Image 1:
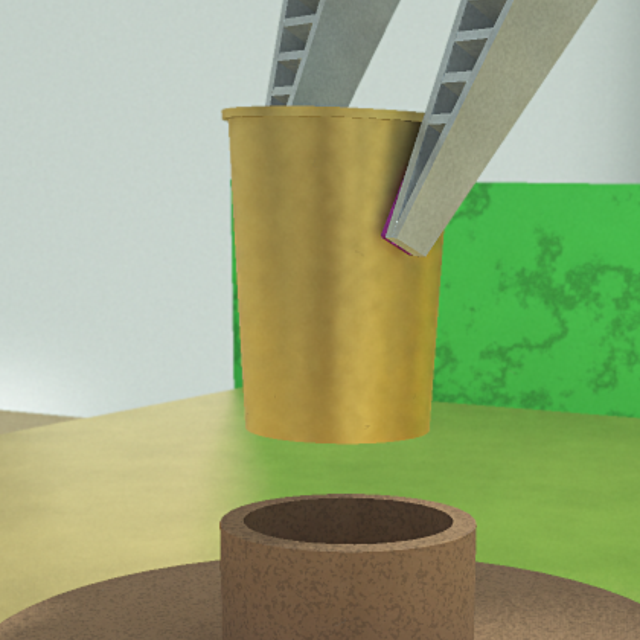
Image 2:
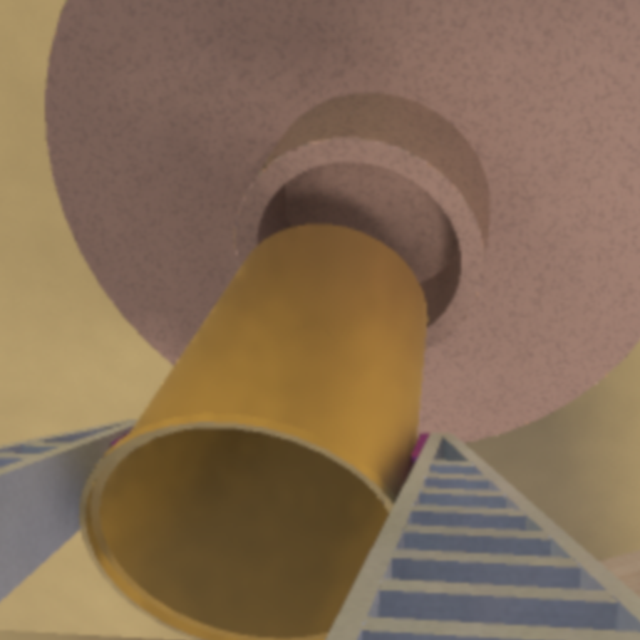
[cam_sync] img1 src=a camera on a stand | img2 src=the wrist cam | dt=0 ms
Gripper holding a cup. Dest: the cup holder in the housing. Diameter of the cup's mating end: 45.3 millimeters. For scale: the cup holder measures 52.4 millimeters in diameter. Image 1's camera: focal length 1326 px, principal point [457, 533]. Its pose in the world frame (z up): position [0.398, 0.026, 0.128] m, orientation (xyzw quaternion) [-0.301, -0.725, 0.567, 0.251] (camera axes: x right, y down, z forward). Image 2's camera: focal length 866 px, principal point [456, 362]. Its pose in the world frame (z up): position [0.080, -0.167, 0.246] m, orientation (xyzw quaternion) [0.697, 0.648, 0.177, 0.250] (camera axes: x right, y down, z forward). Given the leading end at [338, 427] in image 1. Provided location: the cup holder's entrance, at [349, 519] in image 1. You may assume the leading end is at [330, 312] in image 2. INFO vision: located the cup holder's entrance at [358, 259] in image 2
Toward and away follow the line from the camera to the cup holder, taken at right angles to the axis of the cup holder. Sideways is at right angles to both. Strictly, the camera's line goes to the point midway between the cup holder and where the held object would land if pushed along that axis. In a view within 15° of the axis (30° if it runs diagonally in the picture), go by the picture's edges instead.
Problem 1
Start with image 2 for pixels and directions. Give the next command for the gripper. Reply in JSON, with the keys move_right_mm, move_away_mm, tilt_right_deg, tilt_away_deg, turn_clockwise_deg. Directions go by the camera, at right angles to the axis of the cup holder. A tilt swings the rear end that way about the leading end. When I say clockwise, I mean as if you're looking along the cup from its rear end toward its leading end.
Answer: {"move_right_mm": 2.1, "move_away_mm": -2.4, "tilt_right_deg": -1, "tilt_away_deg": 0, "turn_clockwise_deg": 0}
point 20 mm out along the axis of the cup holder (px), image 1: [349, 440]
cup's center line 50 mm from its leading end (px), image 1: [339, 220]
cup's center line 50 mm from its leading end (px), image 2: [281, 454]
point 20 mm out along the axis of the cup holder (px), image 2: [344, 300]
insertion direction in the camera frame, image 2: [0.08, -0.58, 0.81]
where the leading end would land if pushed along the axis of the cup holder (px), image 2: [348, 264]
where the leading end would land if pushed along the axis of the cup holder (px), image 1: [337, 517]

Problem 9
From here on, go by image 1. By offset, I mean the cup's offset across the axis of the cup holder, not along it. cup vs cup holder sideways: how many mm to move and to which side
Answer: 2.8 mm, right

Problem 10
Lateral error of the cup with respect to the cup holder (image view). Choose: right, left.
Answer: Left
